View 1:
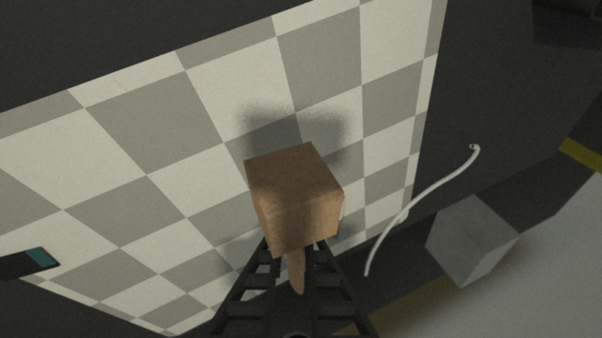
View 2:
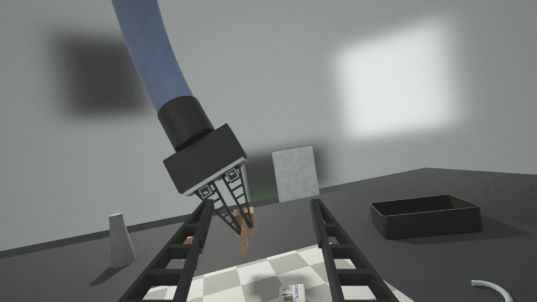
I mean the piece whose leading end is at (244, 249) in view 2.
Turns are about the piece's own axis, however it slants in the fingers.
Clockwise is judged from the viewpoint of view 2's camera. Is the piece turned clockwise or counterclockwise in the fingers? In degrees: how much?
clockwise, 22.9 deg
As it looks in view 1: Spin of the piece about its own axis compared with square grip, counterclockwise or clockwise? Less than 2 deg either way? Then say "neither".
counterclockwise
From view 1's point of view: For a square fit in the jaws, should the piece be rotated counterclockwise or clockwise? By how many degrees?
clockwise, 22.9 deg
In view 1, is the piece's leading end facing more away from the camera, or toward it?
away
